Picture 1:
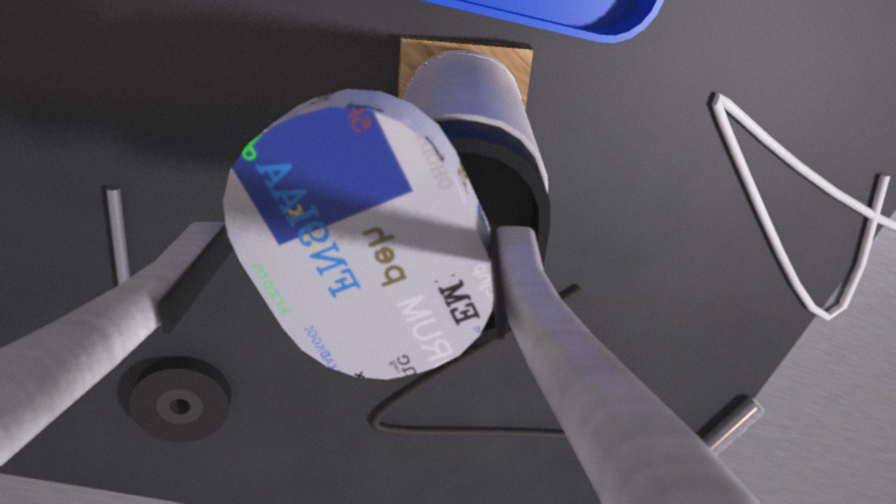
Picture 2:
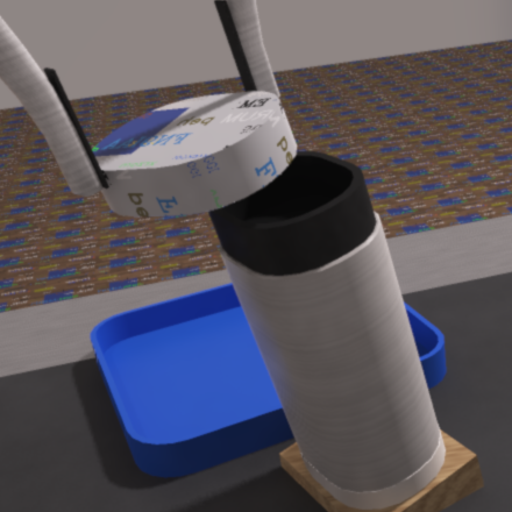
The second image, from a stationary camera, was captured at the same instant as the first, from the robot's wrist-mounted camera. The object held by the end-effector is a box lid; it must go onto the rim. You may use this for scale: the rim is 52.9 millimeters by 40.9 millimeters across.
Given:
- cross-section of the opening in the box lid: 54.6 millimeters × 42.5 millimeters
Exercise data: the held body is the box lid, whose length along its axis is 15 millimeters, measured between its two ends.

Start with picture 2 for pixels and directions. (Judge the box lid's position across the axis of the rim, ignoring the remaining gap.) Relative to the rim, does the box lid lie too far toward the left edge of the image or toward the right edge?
It lies too far toward the left edge.
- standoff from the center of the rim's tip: 10.4 mm
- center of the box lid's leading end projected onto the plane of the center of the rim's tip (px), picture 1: (379, 207)
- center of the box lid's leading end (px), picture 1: (374, 226)
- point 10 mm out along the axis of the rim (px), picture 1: (456, 270)
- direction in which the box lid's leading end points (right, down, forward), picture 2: [0.26, 0.80, 0.54]

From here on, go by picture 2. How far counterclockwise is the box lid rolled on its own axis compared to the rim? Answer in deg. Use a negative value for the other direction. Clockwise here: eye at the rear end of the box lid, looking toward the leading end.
29

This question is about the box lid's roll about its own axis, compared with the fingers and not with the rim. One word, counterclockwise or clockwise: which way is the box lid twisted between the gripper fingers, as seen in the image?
counterclockwise
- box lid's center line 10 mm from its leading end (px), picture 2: (189, 143)
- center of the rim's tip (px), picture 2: (282, 186)
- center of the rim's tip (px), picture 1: (457, 249)
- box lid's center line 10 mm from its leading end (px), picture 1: (365, 246)
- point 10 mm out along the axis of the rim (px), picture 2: (271, 156)
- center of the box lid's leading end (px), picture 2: (203, 174)
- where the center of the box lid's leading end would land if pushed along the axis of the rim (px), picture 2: (215, 206)

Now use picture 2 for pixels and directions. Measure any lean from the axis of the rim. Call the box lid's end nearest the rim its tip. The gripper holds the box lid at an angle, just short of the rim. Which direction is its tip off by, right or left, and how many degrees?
Right, 2 degrees
